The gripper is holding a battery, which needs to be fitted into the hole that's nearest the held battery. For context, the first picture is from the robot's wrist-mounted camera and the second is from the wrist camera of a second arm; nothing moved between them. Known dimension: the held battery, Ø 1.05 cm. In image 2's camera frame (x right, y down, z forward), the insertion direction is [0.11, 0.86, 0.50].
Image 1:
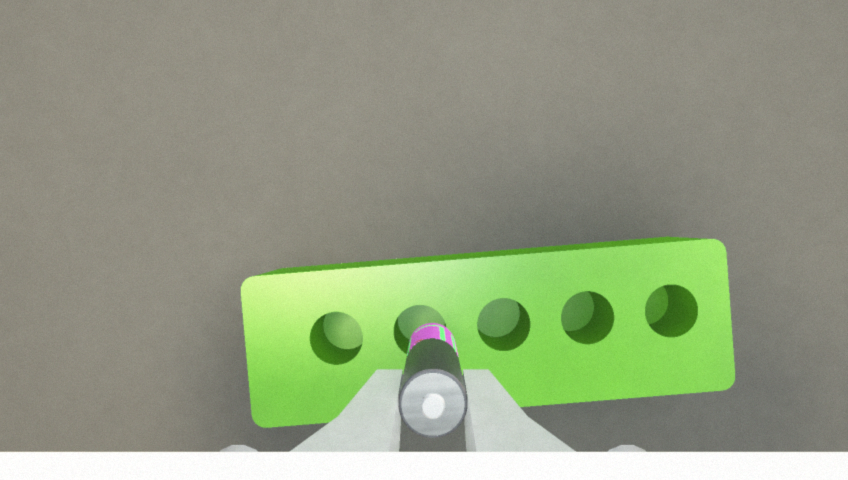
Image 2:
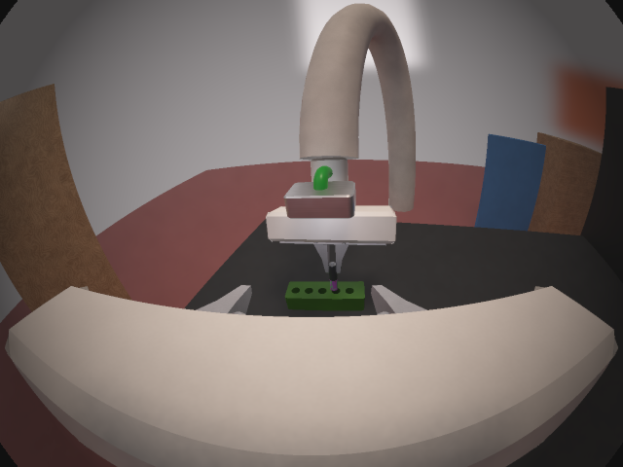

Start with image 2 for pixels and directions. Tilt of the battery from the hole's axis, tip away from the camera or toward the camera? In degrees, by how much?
Away, 1°

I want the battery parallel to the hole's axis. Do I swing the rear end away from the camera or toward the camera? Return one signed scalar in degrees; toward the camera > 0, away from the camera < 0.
-1

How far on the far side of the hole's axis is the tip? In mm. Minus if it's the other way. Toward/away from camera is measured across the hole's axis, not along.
3

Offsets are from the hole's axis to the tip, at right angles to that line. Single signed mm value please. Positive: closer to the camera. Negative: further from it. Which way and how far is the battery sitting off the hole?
-3
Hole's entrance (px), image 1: (420, 331)
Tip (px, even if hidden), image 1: (432, 345)
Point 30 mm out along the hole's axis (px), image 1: (416, 362)
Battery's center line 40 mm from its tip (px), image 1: (432, 396)
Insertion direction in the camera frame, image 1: [0.00, -0.02, 1.00]
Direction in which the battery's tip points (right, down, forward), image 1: [0.00, -0.01, 1.00]
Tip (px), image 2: (334, 288)
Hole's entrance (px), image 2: (335, 290)
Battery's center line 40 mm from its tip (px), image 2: (332, 266)
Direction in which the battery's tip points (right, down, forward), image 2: [0.12, 0.86, 0.51]
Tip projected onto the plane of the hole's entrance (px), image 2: (334, 289)
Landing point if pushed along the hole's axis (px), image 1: (432, 344)
